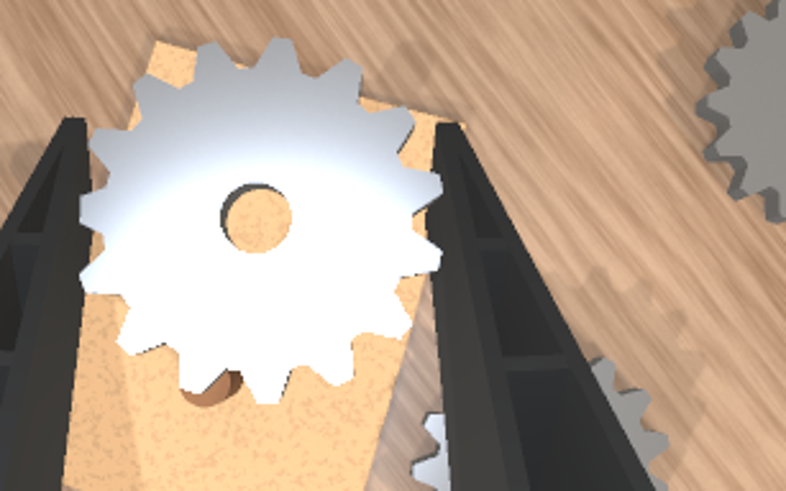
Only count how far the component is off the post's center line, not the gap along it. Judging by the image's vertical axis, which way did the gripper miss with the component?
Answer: Up
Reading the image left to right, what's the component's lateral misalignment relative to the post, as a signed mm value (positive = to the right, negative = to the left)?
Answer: +10.5 mm
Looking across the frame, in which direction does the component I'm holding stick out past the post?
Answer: To the right.
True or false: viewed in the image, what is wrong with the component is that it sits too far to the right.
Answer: True
